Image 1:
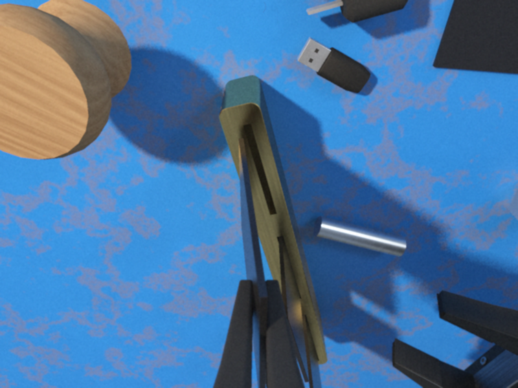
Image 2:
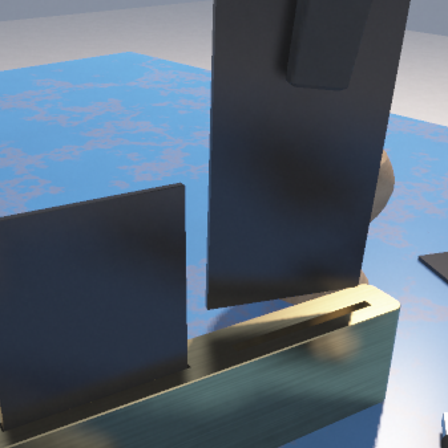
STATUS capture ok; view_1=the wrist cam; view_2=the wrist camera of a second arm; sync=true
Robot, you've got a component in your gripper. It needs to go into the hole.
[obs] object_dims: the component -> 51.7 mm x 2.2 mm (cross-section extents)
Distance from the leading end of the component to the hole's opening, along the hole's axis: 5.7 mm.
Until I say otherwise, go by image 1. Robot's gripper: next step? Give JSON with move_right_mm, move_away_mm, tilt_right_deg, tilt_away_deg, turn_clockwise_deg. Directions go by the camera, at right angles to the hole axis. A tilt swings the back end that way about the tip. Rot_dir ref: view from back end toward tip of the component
{"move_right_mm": 9.1, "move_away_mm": -4.4, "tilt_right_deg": -6, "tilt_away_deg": 0, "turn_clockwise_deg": -14}
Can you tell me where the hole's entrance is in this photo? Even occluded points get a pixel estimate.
(261, 172)
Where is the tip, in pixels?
(242, 186)
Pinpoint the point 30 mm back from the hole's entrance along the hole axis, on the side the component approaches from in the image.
(261, 209)
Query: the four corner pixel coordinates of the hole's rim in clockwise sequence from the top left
(243, 125), (250, 123), (276, 213), (270, 215)
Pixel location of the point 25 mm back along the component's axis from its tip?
(246, 217)
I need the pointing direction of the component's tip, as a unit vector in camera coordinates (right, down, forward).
[-0.10, -0.57, 0.82]
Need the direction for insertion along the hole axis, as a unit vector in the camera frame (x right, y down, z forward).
[0.00, -0.57, 0.82]
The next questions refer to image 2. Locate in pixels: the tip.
(283, 296)
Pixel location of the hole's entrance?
(305, 324)
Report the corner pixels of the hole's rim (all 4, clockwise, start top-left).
(231, 345), (365, 300), (372, 305), (237, 351)
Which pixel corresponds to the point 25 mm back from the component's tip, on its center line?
(291, 228)
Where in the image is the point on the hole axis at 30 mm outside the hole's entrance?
(313, 237)
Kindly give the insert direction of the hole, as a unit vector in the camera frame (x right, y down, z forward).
[-0.03, 0.86, 0.50]
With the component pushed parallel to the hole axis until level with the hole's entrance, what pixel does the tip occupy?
(282, 311)
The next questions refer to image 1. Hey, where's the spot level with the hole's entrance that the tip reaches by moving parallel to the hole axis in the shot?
(242, 179)
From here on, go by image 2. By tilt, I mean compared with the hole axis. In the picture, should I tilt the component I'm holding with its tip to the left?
No
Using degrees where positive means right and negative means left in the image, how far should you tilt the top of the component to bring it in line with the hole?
-2°
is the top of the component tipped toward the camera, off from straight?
yes
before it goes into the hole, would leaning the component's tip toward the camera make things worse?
no
